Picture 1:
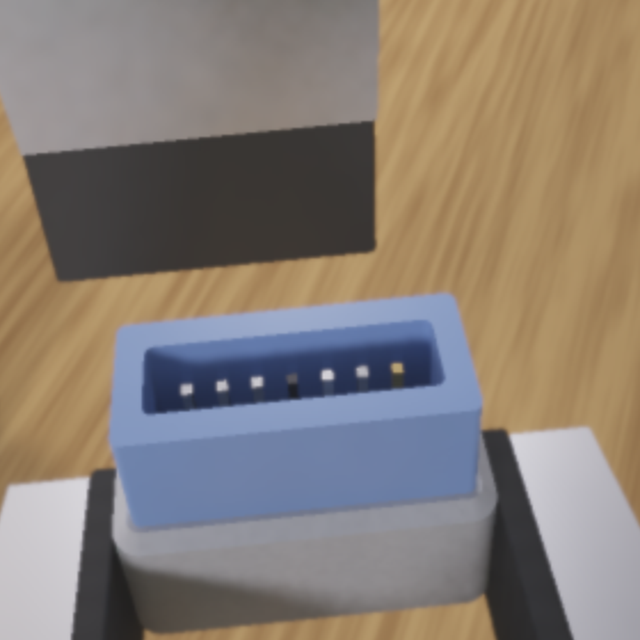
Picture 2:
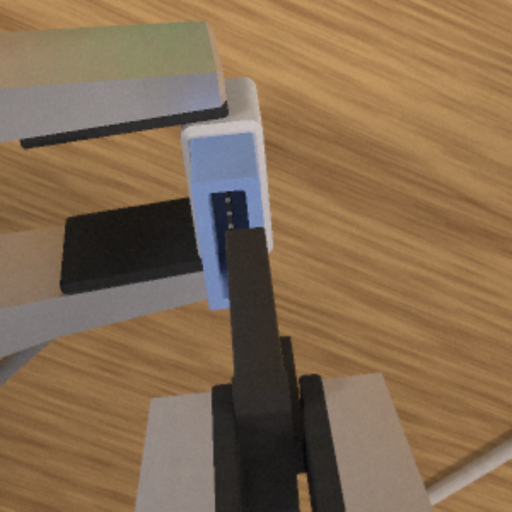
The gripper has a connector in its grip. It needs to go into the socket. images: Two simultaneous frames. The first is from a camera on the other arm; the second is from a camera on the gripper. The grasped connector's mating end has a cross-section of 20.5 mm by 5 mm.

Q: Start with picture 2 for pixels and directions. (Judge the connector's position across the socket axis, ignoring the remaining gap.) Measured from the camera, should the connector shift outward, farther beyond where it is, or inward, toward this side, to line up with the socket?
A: Outward
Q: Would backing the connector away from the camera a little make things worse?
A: No
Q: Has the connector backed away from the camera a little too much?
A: No
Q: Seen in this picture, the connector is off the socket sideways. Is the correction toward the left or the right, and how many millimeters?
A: Toward the left, 2.0 mm
